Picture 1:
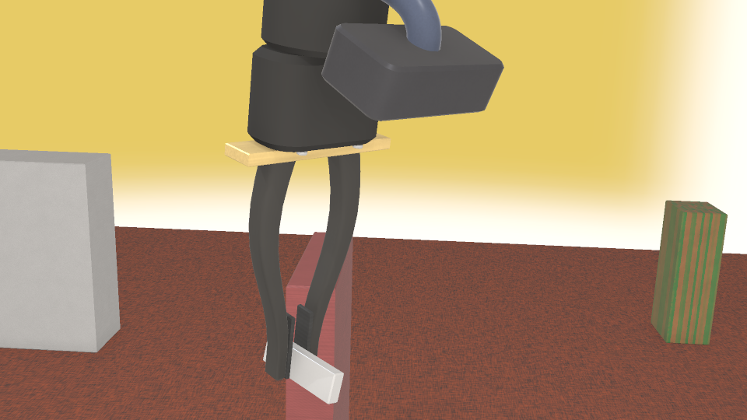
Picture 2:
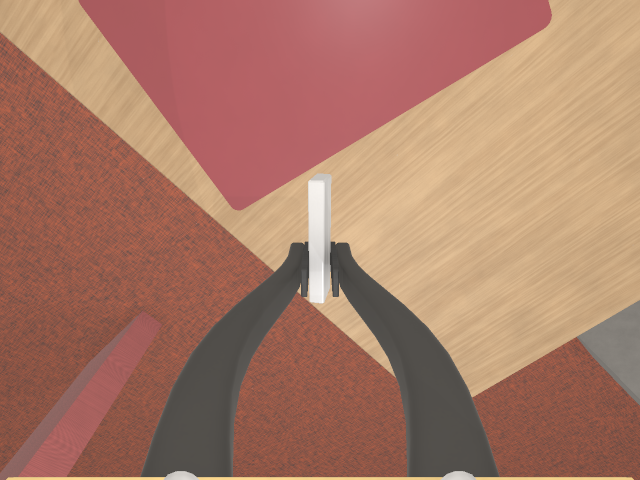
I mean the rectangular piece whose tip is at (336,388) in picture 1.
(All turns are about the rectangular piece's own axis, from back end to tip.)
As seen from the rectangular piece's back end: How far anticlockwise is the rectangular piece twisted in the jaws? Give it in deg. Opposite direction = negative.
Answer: 12
